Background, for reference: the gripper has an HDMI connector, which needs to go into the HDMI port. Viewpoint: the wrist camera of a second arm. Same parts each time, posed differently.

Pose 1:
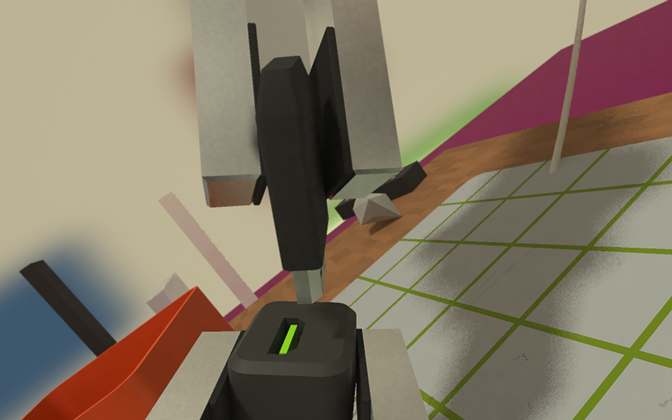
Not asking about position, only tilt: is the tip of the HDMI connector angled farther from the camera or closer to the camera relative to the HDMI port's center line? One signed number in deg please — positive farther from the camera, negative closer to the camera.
14
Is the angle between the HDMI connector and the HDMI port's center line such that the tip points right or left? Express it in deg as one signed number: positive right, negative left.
6
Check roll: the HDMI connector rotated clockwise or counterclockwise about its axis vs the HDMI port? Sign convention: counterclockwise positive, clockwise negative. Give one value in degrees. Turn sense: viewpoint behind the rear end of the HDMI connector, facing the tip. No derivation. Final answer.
2
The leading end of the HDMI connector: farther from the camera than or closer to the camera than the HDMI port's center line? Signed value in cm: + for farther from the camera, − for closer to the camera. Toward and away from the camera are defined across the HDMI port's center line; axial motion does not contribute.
0.08
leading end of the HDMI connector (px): (313, 281)
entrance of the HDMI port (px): (288, 334)
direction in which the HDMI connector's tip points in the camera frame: [0.09, 0.88, 0.47]
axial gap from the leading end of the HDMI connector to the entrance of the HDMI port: 1.07 cm

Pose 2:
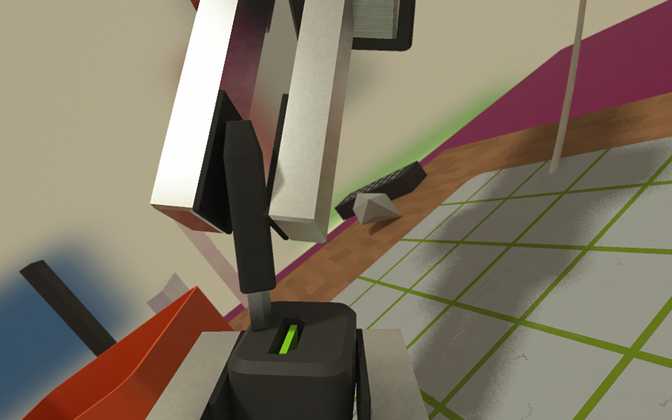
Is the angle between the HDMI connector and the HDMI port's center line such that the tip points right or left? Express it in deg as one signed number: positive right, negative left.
3
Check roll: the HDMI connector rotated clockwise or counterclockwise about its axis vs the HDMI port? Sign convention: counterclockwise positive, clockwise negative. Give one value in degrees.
20
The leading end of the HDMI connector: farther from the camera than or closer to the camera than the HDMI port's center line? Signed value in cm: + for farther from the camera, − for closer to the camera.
0.94
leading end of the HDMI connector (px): (260, 315)
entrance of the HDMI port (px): (288, 334)
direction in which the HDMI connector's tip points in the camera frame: [0.06, 0.97, 0.23]
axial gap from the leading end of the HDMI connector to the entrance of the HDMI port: 0.03 cm

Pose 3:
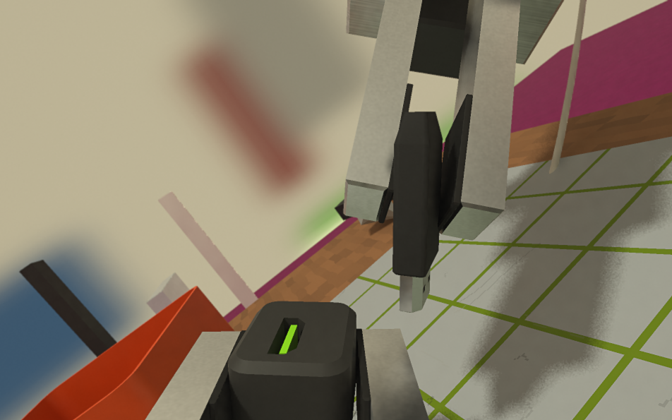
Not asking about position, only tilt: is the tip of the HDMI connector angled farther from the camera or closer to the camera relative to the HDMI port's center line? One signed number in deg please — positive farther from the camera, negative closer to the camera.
0
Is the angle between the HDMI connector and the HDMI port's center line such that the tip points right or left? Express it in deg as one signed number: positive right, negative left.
0
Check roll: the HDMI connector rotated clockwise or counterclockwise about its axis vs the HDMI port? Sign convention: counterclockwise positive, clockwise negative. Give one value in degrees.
-16
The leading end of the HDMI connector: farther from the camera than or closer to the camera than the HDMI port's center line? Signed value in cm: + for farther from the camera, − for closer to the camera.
1.32
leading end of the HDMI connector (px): (416, 300)
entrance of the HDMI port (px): (288, 334)
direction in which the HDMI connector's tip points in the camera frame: [0.01, 0.97, 0.22]
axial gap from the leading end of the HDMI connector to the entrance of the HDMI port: 0.15 cm

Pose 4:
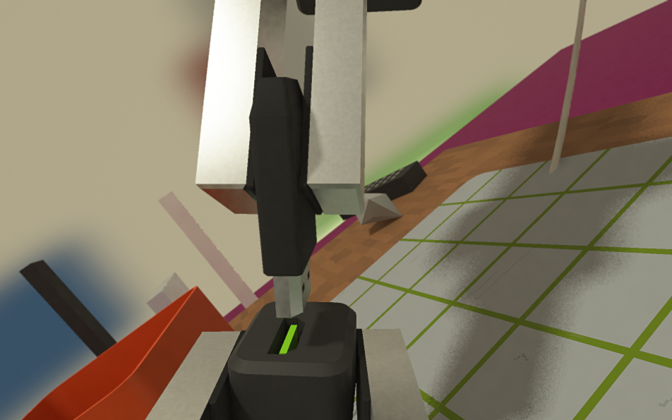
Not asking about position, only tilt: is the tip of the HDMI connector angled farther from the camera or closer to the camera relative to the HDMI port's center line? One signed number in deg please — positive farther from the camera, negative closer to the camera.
1
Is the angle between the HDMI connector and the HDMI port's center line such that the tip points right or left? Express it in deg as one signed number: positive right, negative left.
2
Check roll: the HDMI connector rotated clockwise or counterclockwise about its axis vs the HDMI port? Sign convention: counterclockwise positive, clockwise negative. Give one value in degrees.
0
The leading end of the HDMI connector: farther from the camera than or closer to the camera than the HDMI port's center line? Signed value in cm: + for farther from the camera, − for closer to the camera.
-0.08
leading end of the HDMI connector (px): (296, 301)
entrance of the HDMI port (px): (288, 334)
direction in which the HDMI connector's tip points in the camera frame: [0.04, 0.97, 0.25]
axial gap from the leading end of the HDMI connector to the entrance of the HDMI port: 0.74 cm

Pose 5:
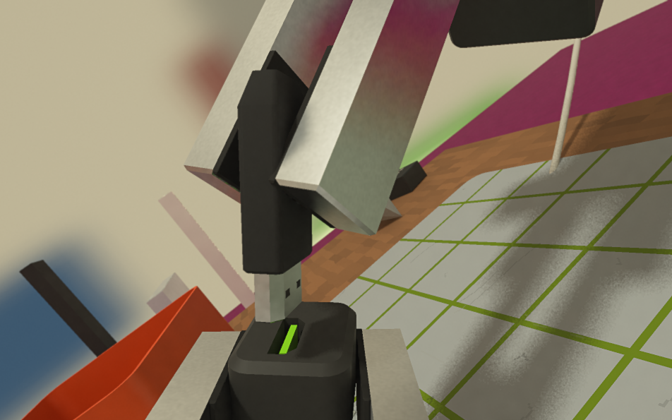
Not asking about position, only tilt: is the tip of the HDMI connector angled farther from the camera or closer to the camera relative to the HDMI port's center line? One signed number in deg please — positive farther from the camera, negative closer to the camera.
-7
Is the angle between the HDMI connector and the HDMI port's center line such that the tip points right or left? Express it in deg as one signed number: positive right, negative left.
-1
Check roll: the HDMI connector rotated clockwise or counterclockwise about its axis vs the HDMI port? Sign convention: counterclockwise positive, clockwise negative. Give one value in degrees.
-7
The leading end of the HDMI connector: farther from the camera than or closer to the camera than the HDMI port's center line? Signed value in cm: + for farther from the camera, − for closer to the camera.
-0.55
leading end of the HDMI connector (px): (282, 310)
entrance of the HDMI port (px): (288, 334)
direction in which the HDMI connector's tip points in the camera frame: [0.01, 0.99, 0.11]
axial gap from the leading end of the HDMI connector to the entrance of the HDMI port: 0.80 cm

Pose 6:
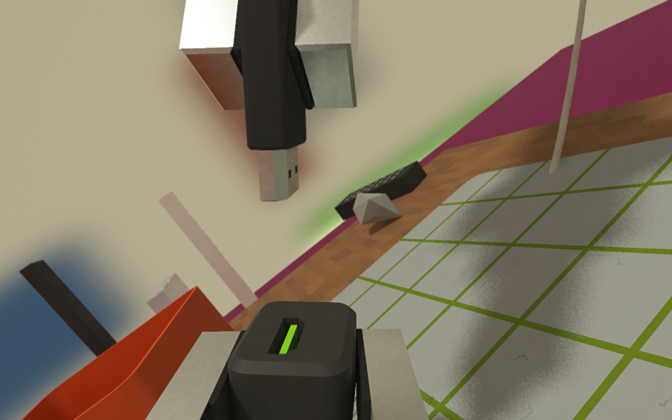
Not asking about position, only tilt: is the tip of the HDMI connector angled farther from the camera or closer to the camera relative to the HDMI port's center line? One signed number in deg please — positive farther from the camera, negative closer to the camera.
0
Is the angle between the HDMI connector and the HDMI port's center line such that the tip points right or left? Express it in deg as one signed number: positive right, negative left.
0
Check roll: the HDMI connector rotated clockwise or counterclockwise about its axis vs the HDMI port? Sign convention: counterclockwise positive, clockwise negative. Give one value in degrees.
0
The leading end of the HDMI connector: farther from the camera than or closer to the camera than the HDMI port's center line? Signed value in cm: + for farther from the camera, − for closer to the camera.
0.00
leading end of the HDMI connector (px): (282, 194)
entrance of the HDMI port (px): (288, 334)
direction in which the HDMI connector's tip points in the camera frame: [0.01, 0.97, 0.22]
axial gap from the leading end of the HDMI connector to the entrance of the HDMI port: 2.87 cm

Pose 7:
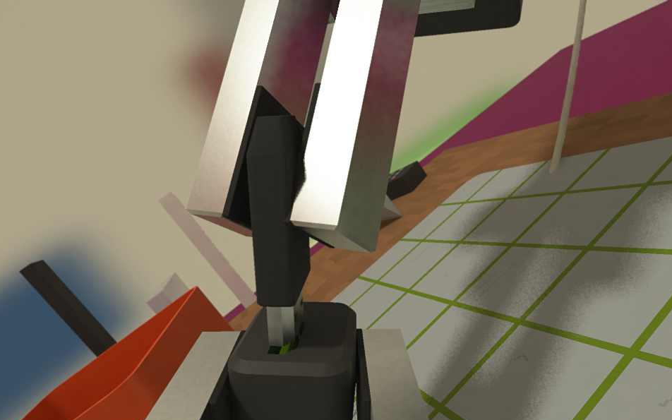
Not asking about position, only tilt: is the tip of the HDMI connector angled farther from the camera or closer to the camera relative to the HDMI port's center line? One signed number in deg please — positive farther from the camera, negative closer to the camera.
0
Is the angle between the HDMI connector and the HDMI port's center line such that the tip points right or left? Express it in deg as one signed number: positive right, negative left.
0
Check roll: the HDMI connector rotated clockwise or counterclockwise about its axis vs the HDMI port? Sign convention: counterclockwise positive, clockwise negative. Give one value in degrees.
0
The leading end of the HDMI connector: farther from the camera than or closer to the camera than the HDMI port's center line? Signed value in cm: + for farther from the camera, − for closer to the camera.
0.03
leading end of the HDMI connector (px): (288, 328)
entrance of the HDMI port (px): (288, 334)
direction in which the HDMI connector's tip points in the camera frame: [0.02, 0.97, 0.23]
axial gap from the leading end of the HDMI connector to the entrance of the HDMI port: 0.11 cm

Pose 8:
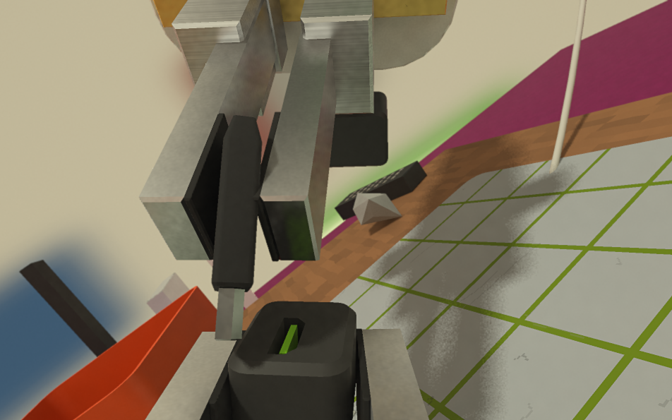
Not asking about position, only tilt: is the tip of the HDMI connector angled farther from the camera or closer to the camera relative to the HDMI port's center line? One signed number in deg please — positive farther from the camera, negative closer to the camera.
-26
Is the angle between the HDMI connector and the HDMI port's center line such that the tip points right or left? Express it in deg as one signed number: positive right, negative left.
-7
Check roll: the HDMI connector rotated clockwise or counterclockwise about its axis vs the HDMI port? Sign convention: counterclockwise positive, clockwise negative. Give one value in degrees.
19
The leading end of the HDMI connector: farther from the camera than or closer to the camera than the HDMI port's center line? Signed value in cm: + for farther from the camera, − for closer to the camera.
-0.46
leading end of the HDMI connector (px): (228, 338)
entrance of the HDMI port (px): (288, 334)
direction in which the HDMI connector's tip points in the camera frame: [-0.02, 0.97, -0.24]
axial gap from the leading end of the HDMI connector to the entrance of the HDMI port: 0.31 cm
